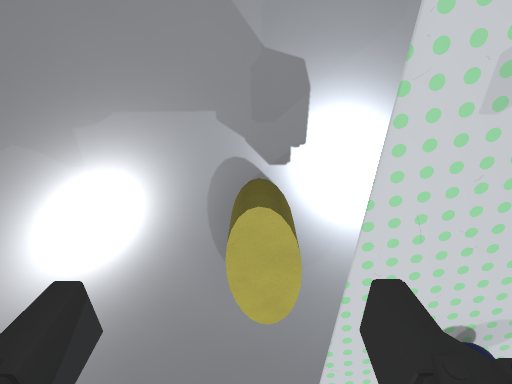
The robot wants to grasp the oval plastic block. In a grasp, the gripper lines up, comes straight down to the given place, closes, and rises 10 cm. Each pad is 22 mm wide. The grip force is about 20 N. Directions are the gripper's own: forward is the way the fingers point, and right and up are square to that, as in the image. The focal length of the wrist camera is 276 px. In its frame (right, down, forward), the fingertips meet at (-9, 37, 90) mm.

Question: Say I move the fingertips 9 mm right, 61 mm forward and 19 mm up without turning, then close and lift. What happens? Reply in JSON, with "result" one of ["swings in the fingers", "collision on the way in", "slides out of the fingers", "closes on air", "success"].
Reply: {"result": "slides out of the fingers"}
